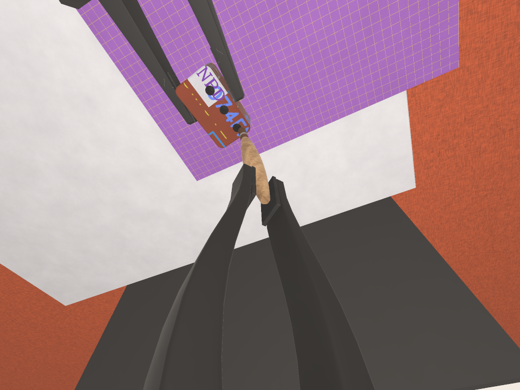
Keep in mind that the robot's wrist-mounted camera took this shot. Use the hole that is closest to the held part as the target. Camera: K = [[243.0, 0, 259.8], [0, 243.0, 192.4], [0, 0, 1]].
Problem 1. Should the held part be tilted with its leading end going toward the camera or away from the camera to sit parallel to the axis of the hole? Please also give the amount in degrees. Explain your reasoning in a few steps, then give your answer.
Leading end at (241, 130)
50 mm back along its center line: (252, 163)
If it were straight, that would be at (238, 157)
The difference has a component of 4.1 px away from the camera
At about 1.46 px/mm, that's 4.1 / 1.46 = 2.8 mm
Its tail end leans asin(2.8 / 50) = 3° that way, so its leading end points toward the camera
Final answer: Away, 3°
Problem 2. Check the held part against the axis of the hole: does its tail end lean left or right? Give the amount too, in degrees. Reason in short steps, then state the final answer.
Leading end at (241, 130)
50 mm back along its center line: (252, 163)
If it were straight, that would be at (238, 157)
The difference has a component of 15.1 px right
At about 1.61 px/mm, that's 15.1 / 1.61 = 9.4 mm
Its tail end leans asin(9.4 / 50) = 11° that way, so its leading end points left
Final answer: Right, 11°
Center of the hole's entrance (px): (237, 127)
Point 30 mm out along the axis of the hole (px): (234, 141)
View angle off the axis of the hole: 18°
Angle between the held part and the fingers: 11°
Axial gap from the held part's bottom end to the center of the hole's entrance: 0.7 mm
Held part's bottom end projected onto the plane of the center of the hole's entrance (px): (241, 130)
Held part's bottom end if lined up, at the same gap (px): (236, 128)
